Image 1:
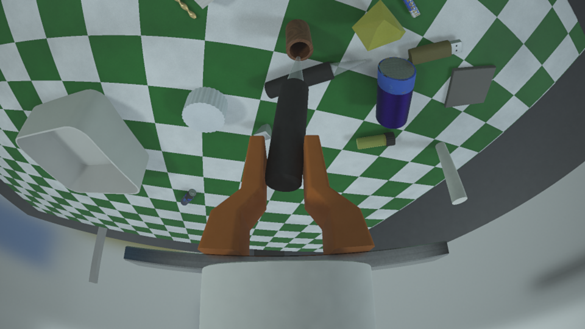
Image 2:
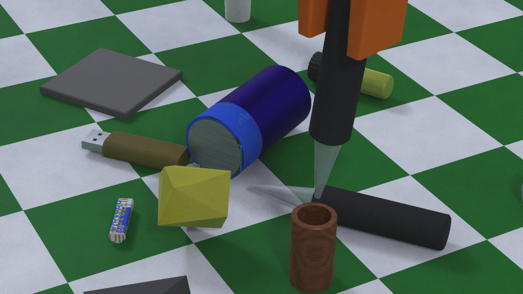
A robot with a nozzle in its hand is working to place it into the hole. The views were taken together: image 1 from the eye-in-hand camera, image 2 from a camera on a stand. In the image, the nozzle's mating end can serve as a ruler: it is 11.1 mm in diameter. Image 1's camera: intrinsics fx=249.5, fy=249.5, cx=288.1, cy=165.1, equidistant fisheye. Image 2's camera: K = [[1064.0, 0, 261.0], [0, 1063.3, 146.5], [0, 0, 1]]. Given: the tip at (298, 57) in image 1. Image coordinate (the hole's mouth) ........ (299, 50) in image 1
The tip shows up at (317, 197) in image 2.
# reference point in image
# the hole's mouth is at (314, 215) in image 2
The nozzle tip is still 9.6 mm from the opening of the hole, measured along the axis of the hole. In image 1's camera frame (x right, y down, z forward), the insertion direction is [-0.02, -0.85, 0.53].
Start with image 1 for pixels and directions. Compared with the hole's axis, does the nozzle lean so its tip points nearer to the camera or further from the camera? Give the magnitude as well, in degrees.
0.9° nearer
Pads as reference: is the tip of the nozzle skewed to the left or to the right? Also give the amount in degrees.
6.7° right
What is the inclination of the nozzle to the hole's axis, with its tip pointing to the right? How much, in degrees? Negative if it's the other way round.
+6.8
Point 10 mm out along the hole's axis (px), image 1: (300, 58)
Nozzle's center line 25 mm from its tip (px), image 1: (295, 82)
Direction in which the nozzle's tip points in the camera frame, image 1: [0.10, -0.86, 0.50]
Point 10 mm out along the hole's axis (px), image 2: (315, 194)
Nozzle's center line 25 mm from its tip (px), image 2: (327, 145)
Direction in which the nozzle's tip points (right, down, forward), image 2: [-0.12, 0.80, 0.58]
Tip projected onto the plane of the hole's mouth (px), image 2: (316, 217)
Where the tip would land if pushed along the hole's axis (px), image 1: (297, 50)
